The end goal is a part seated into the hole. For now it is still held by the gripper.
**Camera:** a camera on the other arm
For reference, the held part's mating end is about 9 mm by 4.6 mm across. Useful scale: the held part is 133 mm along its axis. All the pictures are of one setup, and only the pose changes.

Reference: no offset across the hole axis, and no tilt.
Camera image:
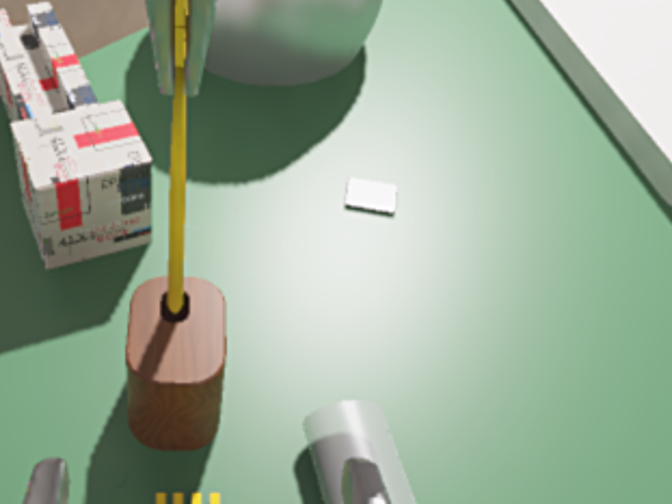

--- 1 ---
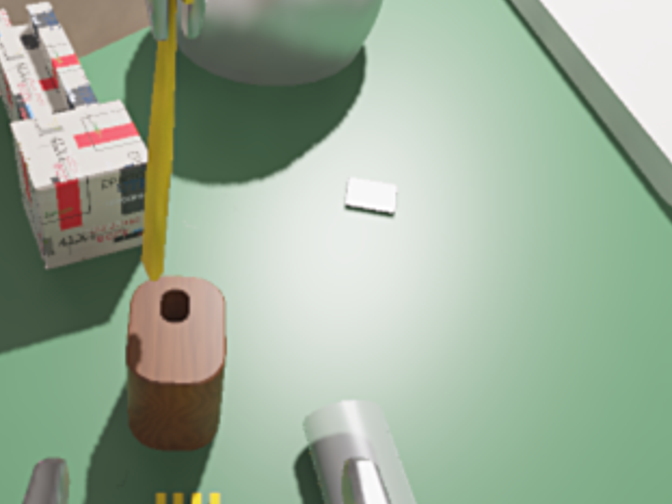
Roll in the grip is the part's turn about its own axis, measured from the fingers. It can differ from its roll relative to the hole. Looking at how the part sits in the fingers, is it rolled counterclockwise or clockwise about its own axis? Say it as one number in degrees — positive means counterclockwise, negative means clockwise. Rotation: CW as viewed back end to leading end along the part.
13
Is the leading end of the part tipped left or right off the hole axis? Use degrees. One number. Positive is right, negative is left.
-3
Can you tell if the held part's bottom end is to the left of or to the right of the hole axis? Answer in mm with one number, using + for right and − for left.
-7
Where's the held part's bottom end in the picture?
(152, 275)
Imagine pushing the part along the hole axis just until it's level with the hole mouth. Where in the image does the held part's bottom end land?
(152, 304)
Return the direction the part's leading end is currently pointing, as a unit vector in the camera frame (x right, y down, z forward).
[-0.07, 0.74, 0.67]

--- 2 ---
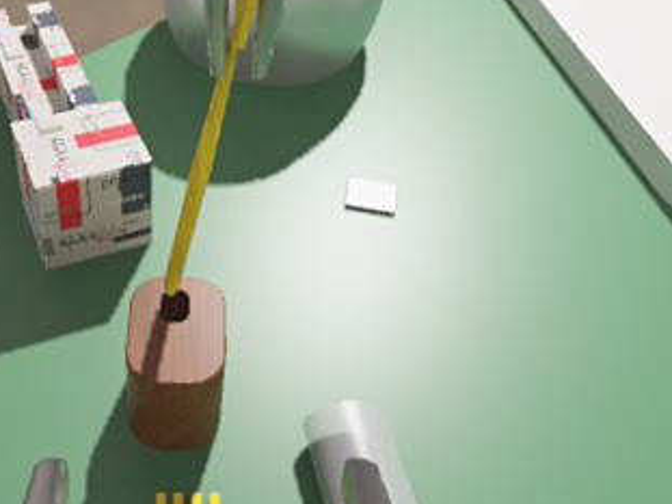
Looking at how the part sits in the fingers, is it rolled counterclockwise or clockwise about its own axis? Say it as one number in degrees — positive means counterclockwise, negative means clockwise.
0
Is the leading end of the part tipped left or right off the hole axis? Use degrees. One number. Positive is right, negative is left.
-9
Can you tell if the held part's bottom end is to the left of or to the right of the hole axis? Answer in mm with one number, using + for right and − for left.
-2
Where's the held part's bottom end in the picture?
(169, 288)
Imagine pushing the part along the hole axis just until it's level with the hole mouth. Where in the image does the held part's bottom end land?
(169, 298)
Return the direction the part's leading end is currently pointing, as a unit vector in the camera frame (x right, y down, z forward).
[-0.18, 0.70, 0.69]

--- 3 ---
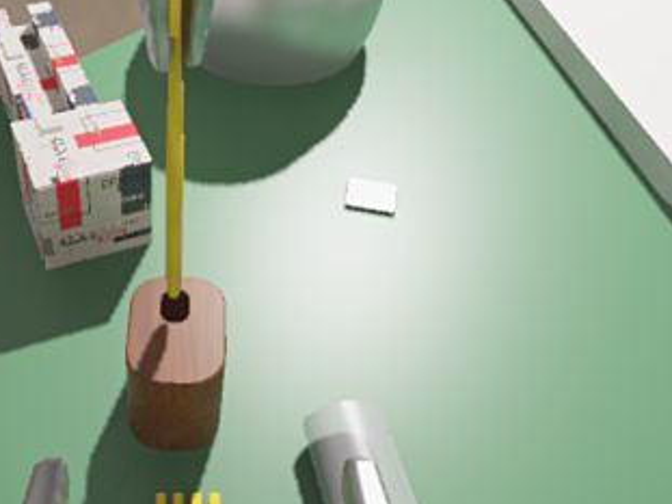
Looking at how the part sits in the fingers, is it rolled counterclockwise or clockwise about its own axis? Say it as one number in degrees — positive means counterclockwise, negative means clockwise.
-22
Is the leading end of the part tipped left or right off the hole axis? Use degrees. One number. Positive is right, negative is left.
0
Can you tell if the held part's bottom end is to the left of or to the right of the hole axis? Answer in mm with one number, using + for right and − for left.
0
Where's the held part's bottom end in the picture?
(173, 290)
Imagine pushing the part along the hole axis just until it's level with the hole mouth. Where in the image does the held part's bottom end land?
(173, 308)
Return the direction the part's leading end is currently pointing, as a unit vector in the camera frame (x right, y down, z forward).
[-0.02, 0.72, 0.70]

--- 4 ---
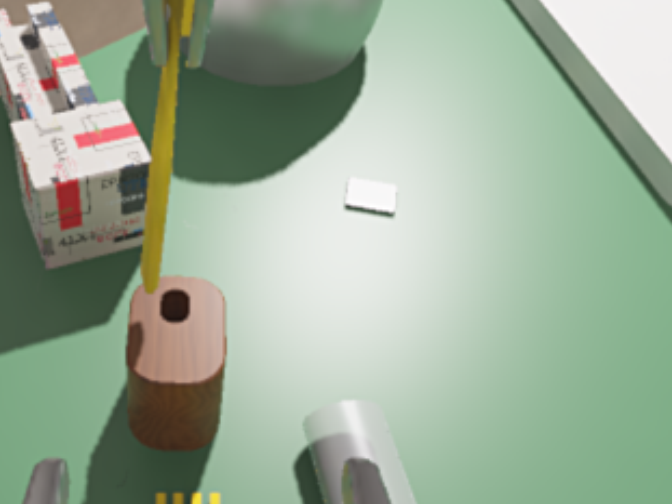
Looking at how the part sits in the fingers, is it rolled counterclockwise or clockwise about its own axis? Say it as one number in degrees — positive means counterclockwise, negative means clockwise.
16
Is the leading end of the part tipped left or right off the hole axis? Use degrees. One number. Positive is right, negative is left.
-4
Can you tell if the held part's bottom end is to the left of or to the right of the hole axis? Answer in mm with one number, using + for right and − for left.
-8
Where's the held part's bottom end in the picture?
(148, 287)
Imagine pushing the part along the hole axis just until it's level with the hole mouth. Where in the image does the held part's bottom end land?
(149, 305)
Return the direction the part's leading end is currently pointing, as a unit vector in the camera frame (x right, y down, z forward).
[-0.10, 0.71, 0.69]

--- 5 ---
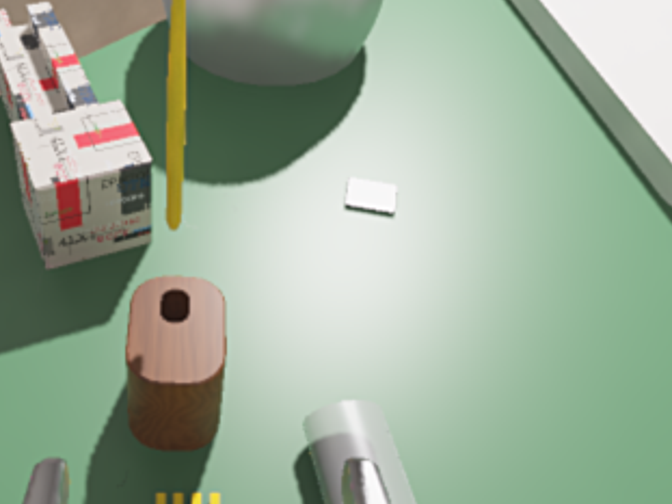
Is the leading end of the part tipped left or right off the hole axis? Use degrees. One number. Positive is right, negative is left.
0
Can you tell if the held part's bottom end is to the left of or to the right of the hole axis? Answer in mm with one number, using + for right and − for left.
-1
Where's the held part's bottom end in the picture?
(173, 224)
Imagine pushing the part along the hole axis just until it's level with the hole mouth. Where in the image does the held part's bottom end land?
(172, 287)
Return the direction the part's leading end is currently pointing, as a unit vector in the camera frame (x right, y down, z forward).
[-0.03, 0.74, 0.67]

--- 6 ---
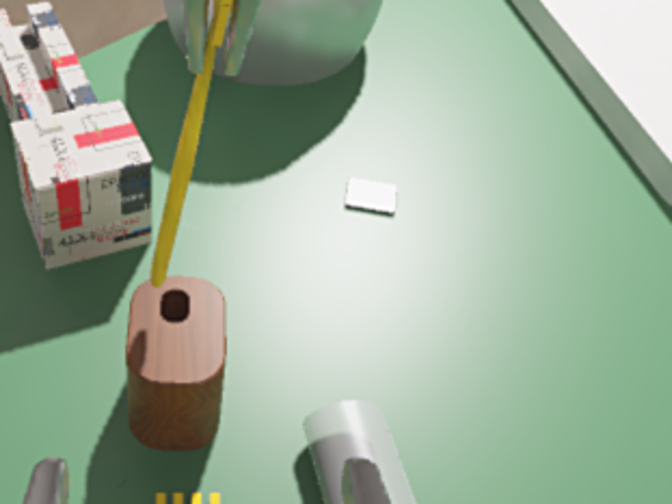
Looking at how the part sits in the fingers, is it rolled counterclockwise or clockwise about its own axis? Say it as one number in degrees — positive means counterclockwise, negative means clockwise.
0
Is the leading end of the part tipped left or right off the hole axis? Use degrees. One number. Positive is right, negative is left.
-8
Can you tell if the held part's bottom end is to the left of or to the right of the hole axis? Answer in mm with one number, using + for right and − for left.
-6
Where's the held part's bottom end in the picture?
(156, 280)
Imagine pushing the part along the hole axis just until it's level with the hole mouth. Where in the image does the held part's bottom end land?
(156, 305)
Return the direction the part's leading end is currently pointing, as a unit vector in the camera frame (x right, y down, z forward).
[-0.17, 0.66, 0.73]
